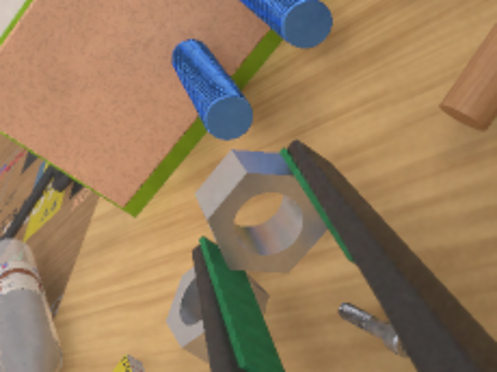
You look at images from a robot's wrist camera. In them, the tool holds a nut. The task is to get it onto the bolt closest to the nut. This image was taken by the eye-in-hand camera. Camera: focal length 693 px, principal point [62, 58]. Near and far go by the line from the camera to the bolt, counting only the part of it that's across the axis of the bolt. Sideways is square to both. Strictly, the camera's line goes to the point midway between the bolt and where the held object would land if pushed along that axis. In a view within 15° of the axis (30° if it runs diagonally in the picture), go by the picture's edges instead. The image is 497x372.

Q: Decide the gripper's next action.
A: Swing the nut's tail end 2 degrees left, pivoting on its leading end. Move the nut 6.1 mm right. Then slide it straight on.

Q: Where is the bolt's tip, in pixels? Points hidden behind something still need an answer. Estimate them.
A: [229, 118]

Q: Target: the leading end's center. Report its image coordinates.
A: [250, 197]

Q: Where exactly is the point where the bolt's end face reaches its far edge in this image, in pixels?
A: [239, 136]

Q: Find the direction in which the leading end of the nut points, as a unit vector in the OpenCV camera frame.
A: [-0.04, -0.28, 0.96]

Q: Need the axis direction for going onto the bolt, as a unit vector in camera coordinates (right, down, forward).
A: [-0.02, -0.31, 0.95]

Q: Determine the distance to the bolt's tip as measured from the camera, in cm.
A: 22.5 cm

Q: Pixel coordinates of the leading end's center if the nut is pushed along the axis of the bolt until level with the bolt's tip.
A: [212, 128]
